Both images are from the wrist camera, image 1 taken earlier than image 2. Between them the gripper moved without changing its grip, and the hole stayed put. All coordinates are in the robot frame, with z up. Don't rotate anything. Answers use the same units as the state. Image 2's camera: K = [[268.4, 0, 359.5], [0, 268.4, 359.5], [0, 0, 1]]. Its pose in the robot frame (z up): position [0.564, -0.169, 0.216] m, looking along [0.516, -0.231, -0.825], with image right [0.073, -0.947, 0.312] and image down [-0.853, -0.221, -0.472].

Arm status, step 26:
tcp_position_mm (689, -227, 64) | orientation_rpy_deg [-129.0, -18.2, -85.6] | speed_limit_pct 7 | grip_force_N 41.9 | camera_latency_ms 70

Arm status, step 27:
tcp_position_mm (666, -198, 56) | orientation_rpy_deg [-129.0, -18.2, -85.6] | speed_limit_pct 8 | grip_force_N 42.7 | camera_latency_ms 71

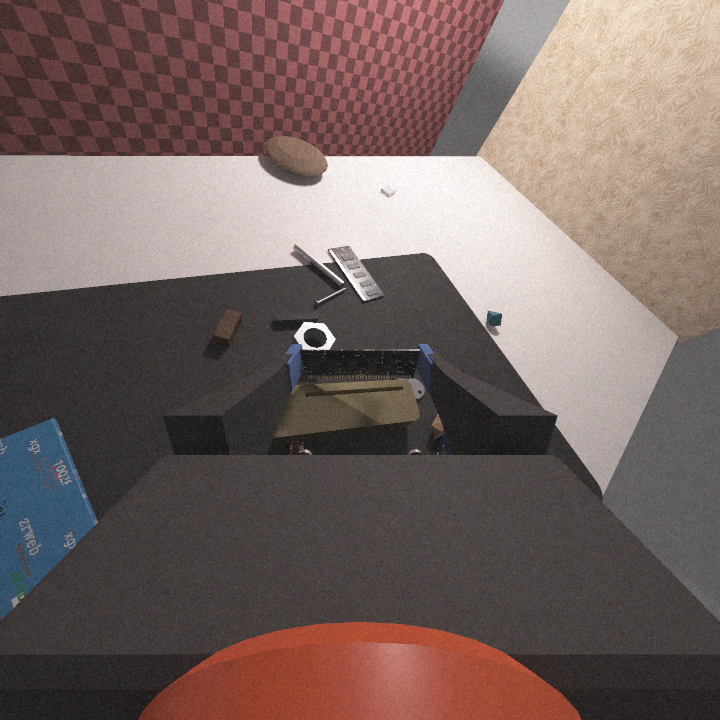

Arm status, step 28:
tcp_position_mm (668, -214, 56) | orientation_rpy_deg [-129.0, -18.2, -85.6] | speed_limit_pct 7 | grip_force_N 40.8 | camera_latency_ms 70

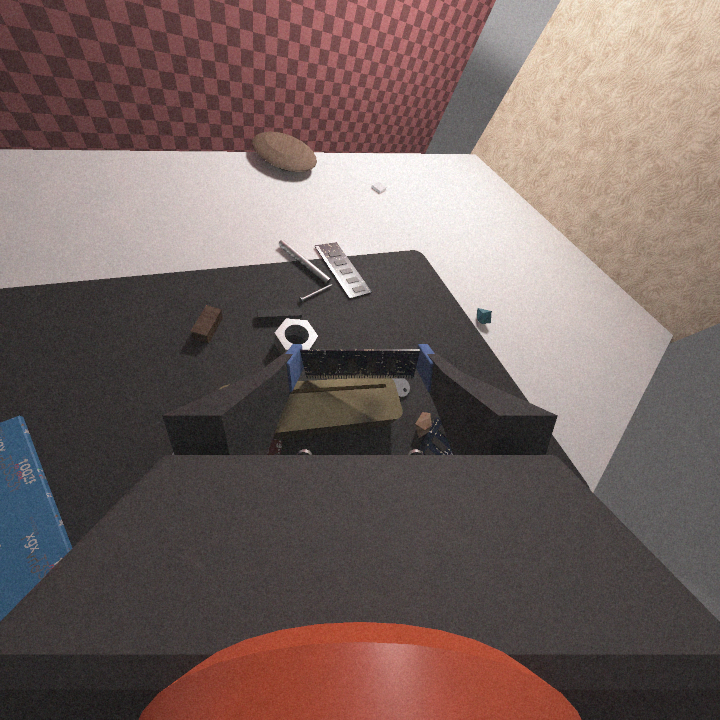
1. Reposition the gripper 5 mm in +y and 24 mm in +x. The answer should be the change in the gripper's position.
(24, 5, 0)
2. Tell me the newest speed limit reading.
7%
